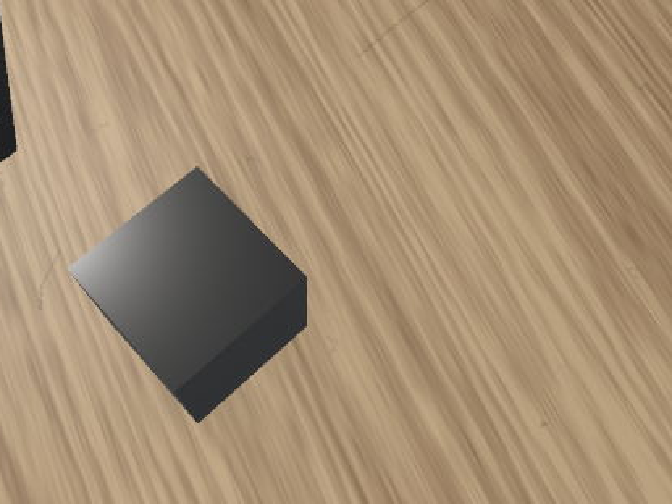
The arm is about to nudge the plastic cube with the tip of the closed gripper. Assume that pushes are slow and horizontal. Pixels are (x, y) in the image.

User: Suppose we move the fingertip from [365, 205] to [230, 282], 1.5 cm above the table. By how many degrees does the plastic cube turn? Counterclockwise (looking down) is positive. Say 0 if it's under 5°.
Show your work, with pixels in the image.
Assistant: In the image, it goes mostly left.
The center of mass is at [197, 299].
The push's line passes through the center of mass.
Pushing left, through the center of mass, slides it with almost no turn.
Answer: 0
